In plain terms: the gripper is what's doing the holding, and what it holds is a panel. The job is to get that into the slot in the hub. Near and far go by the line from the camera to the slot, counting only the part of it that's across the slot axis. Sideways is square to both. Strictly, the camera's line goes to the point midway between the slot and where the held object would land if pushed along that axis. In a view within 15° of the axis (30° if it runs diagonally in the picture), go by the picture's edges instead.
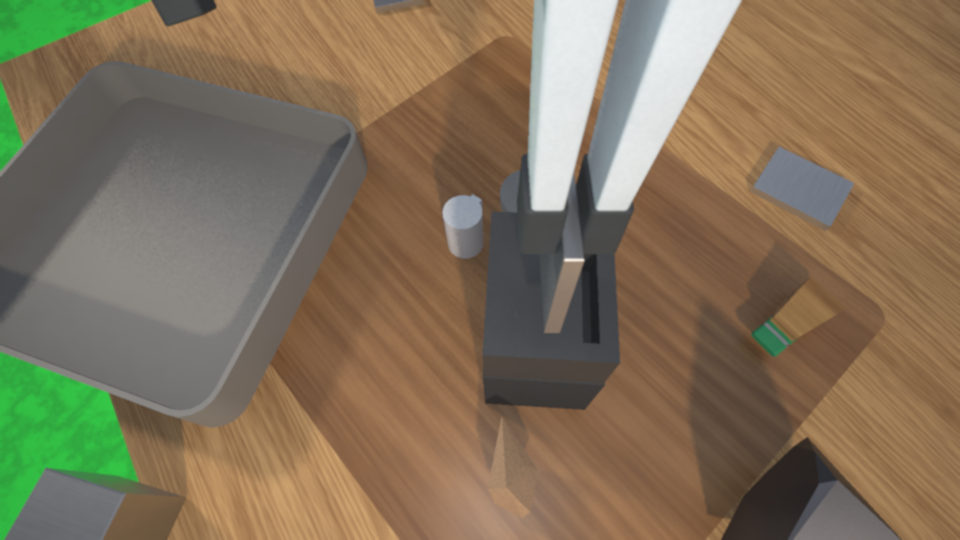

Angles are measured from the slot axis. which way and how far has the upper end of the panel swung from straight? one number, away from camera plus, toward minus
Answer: +5.8°
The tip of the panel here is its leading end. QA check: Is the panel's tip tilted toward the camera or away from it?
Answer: The tip is tilted 5.8° toward the camera.
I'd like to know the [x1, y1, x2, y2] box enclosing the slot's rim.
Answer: [580, 250, 600, 343]
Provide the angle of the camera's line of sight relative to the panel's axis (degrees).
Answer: 30.2
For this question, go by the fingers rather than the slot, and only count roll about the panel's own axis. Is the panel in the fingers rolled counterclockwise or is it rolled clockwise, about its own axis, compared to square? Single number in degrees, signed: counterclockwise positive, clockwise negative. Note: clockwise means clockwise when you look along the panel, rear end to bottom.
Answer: -0.8
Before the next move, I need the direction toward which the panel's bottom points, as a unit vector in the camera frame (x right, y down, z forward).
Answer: [0.00, 0.52, 0.86]
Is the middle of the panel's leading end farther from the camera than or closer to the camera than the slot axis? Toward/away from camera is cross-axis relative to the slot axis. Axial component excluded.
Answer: Closer
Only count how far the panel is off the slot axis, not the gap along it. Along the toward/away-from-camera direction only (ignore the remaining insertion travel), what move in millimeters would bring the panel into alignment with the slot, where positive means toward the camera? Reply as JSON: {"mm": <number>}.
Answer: {"mm": -6.1}
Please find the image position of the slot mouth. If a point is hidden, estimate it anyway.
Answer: [590, 295]
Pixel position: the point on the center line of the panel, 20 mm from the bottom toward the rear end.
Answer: [557, 251]
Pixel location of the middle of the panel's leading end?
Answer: [548, 285]
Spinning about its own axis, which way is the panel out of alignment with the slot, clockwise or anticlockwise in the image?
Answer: It's out anticlockwise.
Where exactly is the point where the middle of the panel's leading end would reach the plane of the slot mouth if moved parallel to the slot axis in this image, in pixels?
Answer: [545, 298]
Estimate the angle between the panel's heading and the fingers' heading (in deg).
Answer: 0.0
